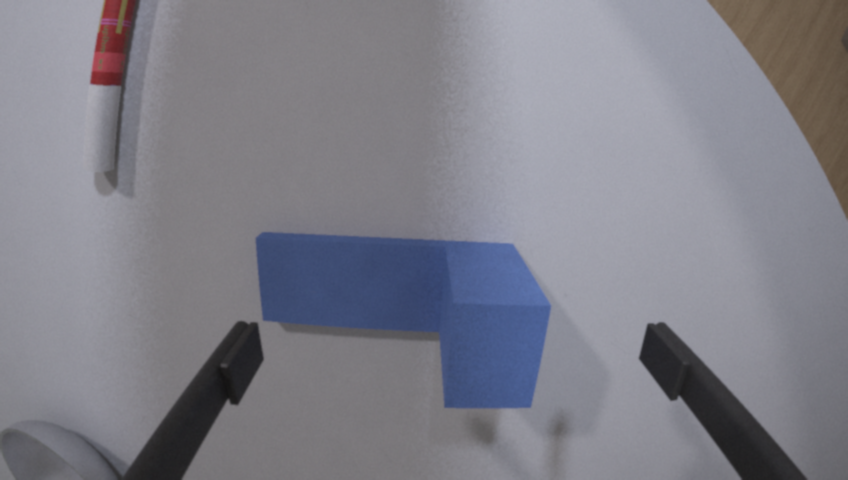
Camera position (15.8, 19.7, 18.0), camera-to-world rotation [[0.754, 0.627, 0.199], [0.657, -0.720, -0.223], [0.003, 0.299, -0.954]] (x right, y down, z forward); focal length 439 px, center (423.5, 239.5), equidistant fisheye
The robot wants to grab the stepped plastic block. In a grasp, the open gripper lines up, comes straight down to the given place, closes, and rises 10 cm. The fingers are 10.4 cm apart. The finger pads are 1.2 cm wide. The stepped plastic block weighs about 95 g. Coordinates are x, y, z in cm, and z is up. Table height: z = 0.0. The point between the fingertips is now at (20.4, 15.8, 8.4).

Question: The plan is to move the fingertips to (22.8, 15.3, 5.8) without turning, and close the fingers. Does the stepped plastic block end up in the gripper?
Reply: Yes.

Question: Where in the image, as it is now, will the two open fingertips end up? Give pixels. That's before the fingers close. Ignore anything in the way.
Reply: (337, 353) and (635, 349)
